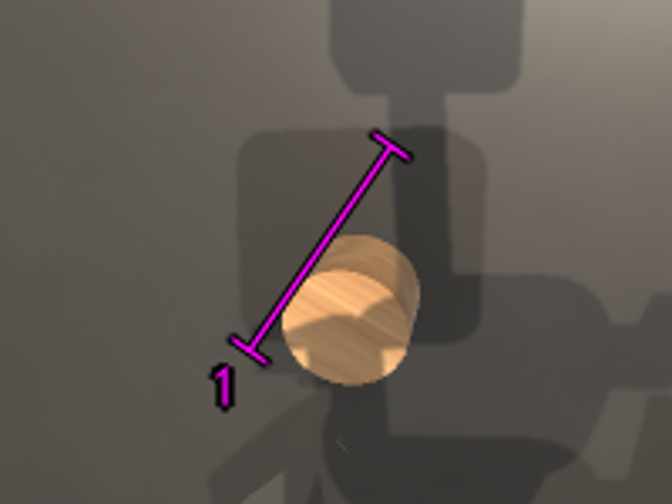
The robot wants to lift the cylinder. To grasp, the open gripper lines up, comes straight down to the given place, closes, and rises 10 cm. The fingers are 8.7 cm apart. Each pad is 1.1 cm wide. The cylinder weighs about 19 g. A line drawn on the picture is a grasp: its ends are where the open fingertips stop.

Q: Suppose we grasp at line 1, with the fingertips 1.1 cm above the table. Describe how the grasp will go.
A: It slips out as the fingers close.
